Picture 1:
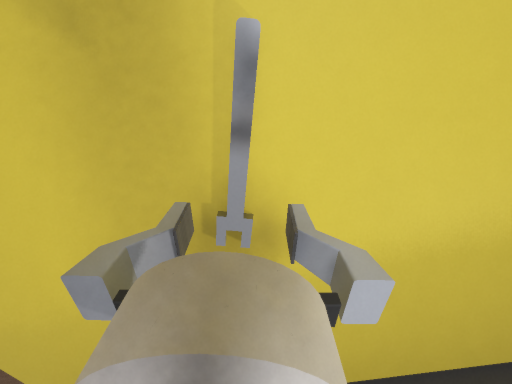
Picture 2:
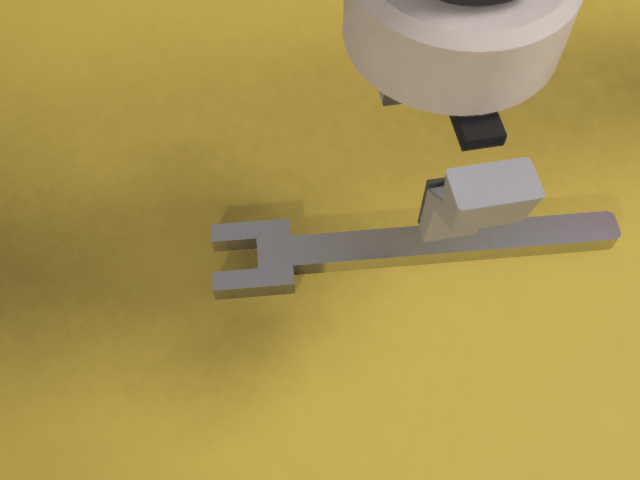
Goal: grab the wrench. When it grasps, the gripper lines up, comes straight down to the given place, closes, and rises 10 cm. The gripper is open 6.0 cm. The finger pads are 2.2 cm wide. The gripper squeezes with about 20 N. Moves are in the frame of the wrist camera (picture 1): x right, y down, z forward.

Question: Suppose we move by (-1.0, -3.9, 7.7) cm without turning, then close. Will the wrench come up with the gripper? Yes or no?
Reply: Yes

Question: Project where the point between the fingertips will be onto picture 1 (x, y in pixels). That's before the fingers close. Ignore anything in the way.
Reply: (235, 169)

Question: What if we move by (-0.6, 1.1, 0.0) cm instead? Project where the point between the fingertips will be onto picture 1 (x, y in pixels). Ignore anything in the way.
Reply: (230, 234)

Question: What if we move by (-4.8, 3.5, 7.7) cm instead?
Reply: (196, 243)

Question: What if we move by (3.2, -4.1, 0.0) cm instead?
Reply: (289, 153)

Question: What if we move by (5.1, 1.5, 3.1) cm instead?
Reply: (308, 232)

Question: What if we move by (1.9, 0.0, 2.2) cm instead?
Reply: (267, 214)

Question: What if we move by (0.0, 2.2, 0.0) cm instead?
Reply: (239, 252)

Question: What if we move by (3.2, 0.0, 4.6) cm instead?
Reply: (281, 211)

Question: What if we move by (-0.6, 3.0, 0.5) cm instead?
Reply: (230, 262)
